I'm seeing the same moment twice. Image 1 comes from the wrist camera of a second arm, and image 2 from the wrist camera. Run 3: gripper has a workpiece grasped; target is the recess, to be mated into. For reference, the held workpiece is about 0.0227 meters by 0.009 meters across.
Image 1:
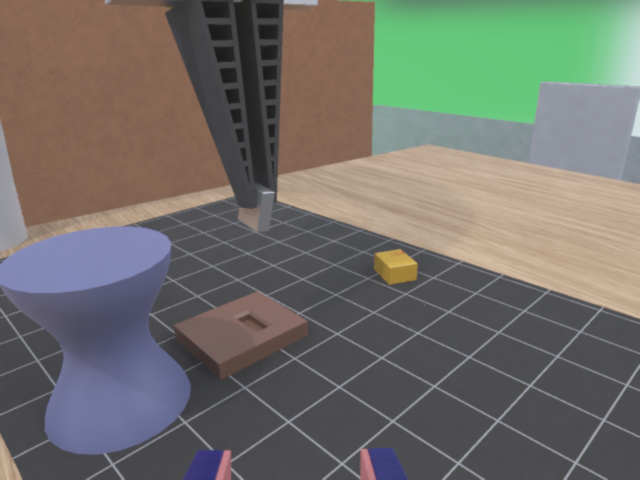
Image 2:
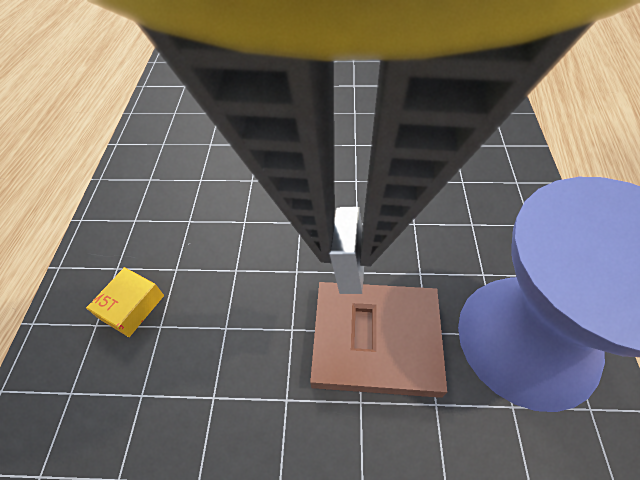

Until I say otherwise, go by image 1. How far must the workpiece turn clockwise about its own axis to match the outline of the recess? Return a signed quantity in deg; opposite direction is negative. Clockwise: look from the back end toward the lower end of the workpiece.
-2

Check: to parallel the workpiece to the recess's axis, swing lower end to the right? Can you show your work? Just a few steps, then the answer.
Lower end at (253, 225)
20 mm back along its center line: (257, 195)
If it were straight, that would be at (250, 195)
The difference has a component of 6.3 px to the right
At about 1.63 px/mm, that's 6.3 / 1.63 = 3.9 mm
Its back end leans asin(3.9 / 20) = 11° that way, so its lower end points to the left
Final answer: Yes

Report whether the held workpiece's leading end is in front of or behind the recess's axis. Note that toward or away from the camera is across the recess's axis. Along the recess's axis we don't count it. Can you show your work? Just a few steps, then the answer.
Image 1: lower end at (253, 225), recess at (252, 320)
Image 2: lower end at (353, 271), recess at (364, 326)
Let g be the gap along the axis, d the offset away from image 1's camera, and s the offset to the right in image 1
s ≈ 5.3 mm
In image 1 it looks 59.2 mm out along the axis: 0.85 g + 0.52 d = 59.2
In image 2 it looks 20.9 mm out along the axis: 0.39 g - 0.84 d + 0.39 s = 20.9
Solving: g = 64.9 mm, d = 7.7 mm
Final answer: Behind
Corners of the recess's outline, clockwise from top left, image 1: (236, 316), (248, 311), (268, 324), (256, 330)
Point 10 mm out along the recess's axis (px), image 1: (251, 307)
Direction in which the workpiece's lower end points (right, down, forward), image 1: [-0.17, 0.92, 0.36]
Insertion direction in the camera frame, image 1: [0.02, 0.92, 0.38]
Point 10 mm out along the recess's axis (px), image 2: (365, 319)
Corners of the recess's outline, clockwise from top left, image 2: (355, 306), (372, 307), (372, 348), (354, 346)
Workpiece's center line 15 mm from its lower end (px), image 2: (348, 247)
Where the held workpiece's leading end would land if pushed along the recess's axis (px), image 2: (348, 331)
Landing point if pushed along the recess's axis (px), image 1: (259, 314)

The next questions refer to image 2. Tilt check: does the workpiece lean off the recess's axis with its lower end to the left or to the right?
Right

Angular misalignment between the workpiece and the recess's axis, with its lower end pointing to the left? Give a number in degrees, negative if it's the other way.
-10

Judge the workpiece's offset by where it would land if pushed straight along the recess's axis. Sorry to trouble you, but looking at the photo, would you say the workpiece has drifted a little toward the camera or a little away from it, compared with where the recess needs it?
toward

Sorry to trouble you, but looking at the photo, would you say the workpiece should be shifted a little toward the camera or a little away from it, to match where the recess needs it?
away
